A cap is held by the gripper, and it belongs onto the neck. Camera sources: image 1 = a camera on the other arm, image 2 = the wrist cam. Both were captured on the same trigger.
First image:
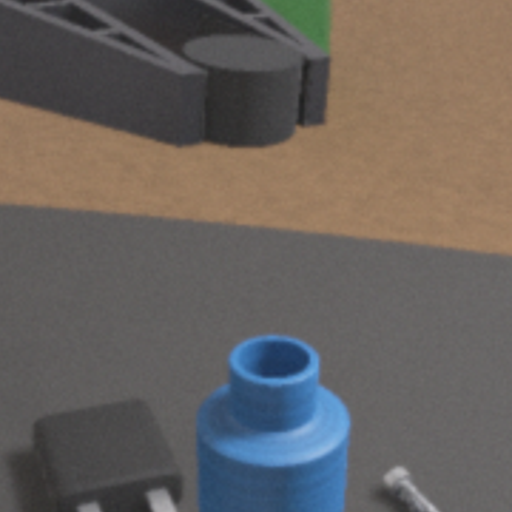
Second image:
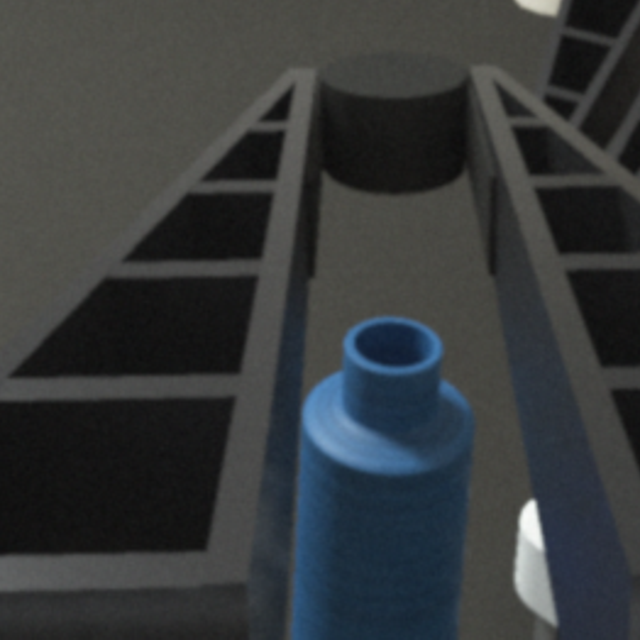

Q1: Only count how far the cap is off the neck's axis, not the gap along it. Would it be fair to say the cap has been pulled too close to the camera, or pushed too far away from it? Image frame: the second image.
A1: pulled
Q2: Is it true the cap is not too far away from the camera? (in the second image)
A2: Yes
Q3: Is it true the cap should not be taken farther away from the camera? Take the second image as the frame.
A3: No
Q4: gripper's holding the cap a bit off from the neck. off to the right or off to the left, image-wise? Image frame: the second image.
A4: to the left
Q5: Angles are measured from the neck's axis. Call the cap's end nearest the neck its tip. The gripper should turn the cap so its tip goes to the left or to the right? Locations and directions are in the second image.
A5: So the tip goes to the left.
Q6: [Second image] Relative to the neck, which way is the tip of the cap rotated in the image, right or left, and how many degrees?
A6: Right, 3.8 degrees
